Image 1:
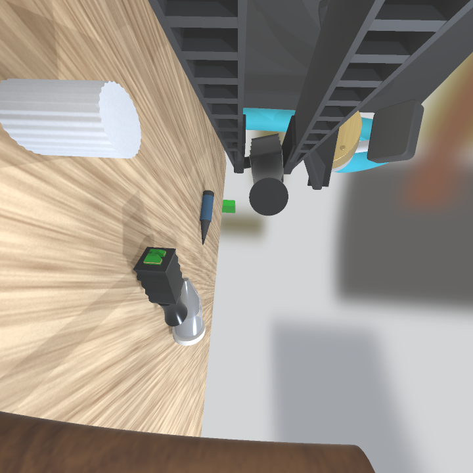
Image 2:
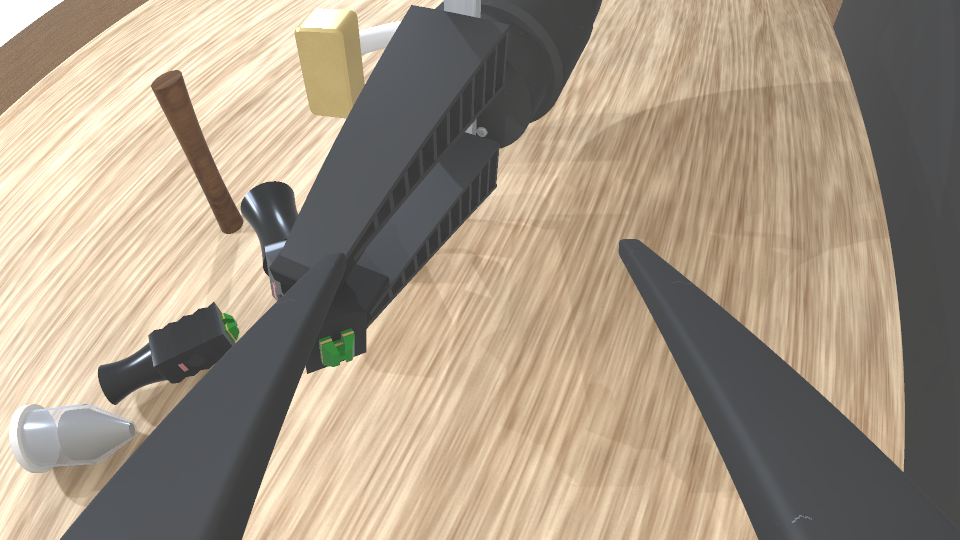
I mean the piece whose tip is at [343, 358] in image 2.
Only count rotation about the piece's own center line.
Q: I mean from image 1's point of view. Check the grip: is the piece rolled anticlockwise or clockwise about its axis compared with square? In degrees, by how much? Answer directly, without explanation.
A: Anticlockwise, 13 degrees

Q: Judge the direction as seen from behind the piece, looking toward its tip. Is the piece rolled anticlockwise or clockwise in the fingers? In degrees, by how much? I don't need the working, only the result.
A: Anticlockwise, 13 degrees

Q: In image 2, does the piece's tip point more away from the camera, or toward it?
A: Toward

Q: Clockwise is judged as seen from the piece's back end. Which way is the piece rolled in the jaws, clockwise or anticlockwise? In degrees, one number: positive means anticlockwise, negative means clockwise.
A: 13
